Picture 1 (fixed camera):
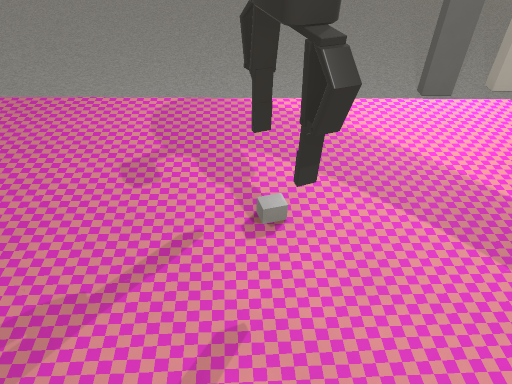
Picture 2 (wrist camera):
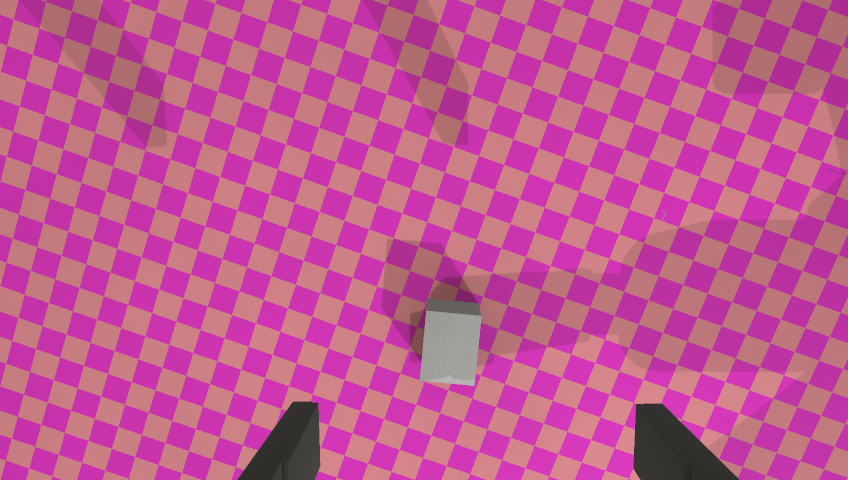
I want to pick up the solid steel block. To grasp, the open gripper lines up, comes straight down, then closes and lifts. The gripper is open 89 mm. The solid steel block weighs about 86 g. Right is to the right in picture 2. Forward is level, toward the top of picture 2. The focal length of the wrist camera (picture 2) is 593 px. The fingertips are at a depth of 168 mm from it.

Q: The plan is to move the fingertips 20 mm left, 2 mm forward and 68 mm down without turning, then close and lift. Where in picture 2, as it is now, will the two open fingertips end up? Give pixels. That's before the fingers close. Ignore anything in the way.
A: [304, 351] and [528, 352]

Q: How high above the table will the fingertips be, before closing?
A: 5 mm

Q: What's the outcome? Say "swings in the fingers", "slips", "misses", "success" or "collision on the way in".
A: success
